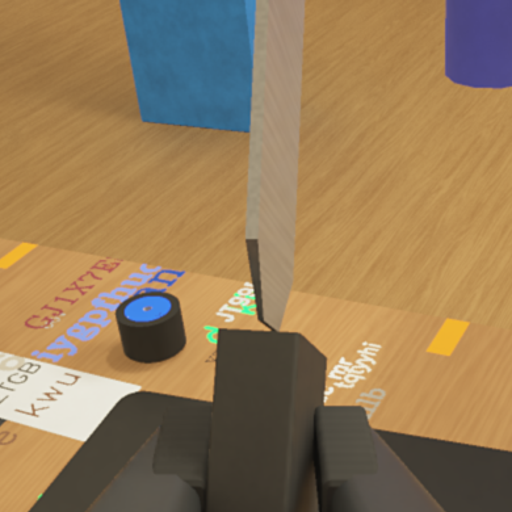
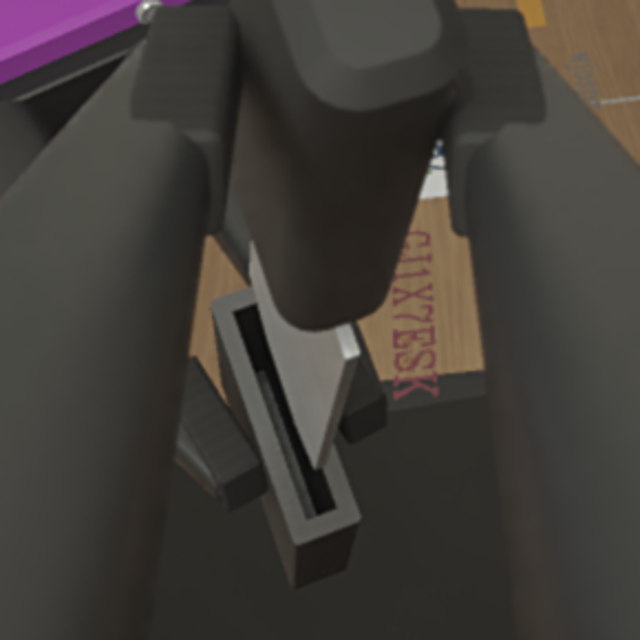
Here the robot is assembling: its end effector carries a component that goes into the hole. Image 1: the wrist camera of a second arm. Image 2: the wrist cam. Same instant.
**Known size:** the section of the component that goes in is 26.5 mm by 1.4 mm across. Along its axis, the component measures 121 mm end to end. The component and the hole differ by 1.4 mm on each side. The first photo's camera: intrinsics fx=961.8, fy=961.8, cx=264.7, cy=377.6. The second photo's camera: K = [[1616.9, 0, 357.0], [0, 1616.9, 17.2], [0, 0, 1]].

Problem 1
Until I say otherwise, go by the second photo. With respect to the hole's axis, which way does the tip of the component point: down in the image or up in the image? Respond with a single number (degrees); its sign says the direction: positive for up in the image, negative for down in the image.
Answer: 0.3
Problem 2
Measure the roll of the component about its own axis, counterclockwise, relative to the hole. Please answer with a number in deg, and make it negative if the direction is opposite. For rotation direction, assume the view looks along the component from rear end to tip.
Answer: -1.4
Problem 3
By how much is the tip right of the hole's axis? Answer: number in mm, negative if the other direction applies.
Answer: 0.1
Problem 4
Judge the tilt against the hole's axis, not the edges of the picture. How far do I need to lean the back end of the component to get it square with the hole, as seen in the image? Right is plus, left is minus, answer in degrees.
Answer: -1.8°
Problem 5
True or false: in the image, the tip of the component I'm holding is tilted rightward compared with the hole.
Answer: False
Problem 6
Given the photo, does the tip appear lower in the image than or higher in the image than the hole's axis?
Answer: Higher
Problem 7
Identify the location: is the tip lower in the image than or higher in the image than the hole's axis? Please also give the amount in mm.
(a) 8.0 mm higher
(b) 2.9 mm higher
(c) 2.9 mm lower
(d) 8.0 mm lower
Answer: b
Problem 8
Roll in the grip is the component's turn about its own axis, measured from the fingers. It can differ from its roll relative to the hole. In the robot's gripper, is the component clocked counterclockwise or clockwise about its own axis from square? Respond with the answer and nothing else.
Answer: Counterclockwise
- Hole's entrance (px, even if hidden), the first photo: (279, 345)
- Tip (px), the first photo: (268, 326)
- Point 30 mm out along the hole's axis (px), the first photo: (295, 111)
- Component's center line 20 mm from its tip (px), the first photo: (275, 167)
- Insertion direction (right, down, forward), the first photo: [-0.07, 1.00, -0.05]
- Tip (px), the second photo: (284, 382)
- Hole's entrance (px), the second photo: (283, 407)
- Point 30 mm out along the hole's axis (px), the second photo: (284, 349)
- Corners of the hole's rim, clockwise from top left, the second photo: (231, 311), (261, 300), (337, 508), (306, 520)
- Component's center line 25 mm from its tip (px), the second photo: (291, 332)
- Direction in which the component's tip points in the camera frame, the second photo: [-0.08, 0.44, 0.90]
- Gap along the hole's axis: 2.0 mm
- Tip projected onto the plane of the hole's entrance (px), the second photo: (284, 385)
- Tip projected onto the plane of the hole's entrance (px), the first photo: (267, 342)
